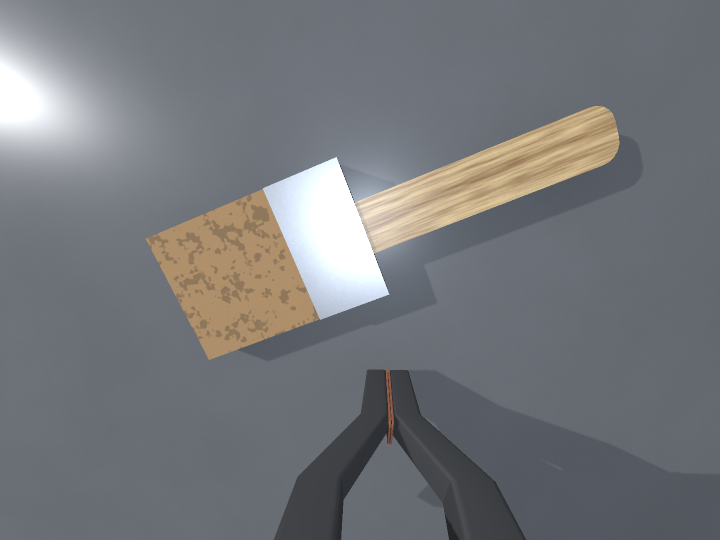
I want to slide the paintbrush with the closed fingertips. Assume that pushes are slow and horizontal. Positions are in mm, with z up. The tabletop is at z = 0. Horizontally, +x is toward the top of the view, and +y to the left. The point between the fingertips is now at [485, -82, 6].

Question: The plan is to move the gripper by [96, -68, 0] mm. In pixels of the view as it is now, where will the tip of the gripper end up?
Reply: [601, 112]

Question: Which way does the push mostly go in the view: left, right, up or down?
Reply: up

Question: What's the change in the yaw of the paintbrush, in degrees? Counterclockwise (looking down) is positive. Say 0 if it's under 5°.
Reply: 11
